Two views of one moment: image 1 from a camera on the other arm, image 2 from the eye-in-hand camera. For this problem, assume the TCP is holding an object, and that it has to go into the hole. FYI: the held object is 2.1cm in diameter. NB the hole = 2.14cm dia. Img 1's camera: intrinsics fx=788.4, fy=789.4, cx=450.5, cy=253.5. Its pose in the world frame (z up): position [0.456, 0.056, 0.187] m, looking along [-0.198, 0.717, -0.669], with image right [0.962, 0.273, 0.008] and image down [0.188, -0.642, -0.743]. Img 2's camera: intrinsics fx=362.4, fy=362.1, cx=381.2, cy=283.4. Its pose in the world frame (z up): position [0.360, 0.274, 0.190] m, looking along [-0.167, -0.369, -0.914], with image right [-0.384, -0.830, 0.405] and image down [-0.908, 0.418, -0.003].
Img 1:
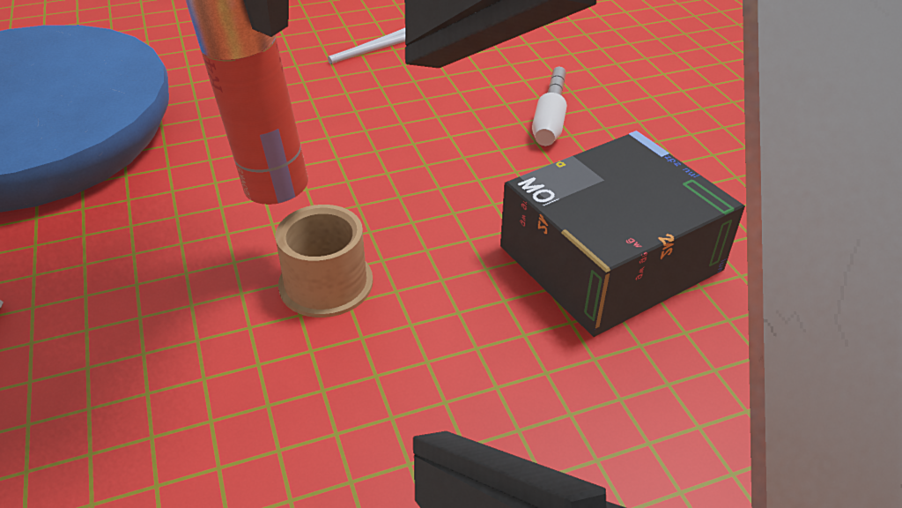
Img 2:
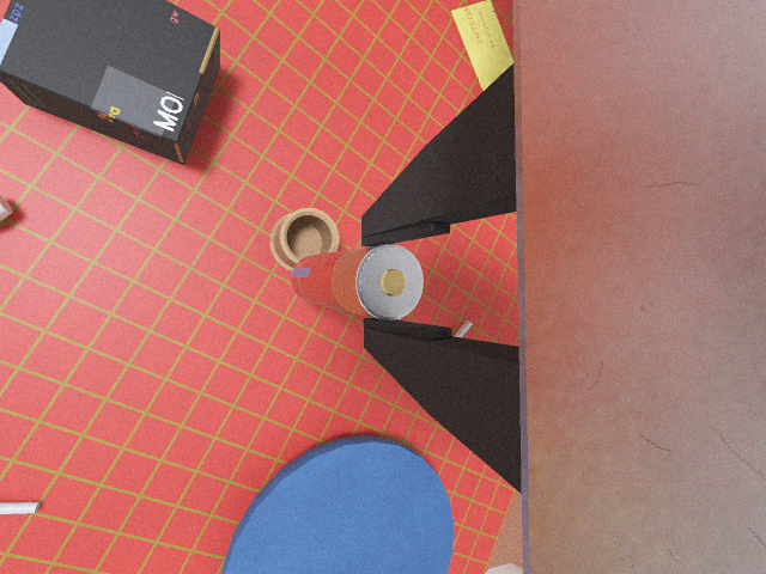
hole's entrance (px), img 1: (319, 231)
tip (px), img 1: (276, 184)
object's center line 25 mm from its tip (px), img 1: (258, 119)
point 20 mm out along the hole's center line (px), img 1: (312, 181)
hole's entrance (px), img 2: (310, 237)
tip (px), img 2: (314, 279)
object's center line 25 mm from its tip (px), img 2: (334, 279)
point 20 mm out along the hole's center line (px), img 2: (321, 231)
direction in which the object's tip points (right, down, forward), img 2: [-0.46, -0.03, 0.89]
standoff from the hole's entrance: 9.0 mm
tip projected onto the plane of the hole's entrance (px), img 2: (310, 279)
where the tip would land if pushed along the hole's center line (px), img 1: (280, 206)
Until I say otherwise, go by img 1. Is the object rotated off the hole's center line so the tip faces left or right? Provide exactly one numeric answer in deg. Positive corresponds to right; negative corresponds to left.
4
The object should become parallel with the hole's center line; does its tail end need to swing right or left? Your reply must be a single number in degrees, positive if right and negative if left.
4
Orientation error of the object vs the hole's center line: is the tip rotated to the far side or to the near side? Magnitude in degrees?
1° to the far side
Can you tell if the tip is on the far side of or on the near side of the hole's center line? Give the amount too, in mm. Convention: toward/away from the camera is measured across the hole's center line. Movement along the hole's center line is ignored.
15.9 mm to the far side
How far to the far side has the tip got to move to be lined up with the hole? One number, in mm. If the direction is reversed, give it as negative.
-15.9
